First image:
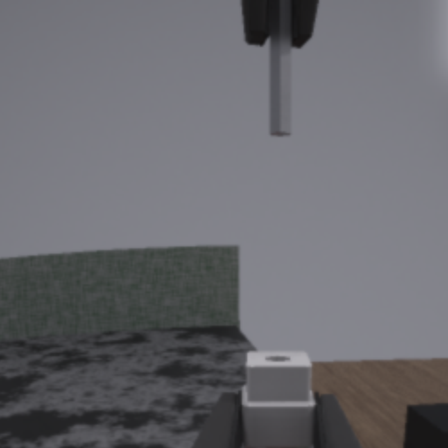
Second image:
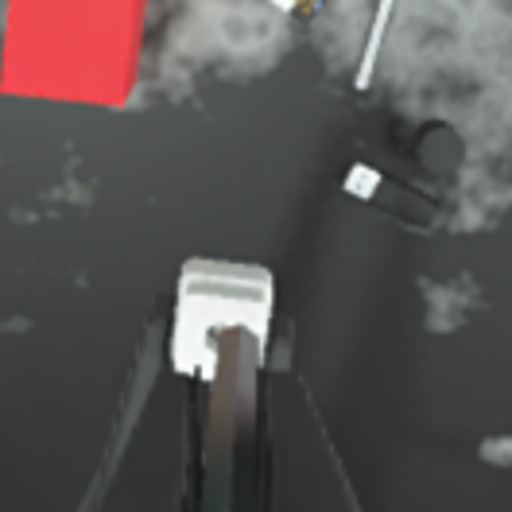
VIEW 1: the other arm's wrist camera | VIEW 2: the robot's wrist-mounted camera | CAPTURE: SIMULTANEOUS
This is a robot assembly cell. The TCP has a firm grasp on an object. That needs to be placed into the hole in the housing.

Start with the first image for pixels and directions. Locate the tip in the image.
(280, 135)
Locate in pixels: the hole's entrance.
(278, 358)
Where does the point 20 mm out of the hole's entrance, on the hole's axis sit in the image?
(278, 291)
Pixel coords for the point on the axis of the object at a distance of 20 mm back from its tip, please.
(280, 76)
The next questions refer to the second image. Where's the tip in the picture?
(237, 342)
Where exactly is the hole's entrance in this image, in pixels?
(220, 339)
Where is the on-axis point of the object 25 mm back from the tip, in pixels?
(233, 405)
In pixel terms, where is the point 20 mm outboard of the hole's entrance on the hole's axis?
(218, 371)
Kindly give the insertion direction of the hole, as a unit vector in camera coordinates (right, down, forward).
[0.00, -0.42, 0.91]
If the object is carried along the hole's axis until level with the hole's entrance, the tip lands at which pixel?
(239, 235)
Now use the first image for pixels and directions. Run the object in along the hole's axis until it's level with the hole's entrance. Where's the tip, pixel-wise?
(278, 342)
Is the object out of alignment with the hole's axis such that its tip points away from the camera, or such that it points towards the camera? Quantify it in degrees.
2° away
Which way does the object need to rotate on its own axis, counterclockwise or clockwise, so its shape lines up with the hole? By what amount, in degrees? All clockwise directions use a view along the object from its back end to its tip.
Can't tell exactly from this view: somewhere between 2° clockwise and 26° counterclockwise. A closer look or another angle would help.
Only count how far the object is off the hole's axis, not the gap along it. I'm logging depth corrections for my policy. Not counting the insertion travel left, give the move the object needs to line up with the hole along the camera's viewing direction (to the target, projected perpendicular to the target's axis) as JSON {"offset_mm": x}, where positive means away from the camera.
{"offset_mm": -24.5}
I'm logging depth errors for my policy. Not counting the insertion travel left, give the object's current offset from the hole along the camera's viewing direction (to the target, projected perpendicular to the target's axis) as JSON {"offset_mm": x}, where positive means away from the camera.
{"offset_mm": 24.5}
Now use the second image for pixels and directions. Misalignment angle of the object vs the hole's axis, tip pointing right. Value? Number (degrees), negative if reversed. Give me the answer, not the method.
1
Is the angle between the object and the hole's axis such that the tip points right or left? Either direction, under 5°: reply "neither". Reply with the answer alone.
neither
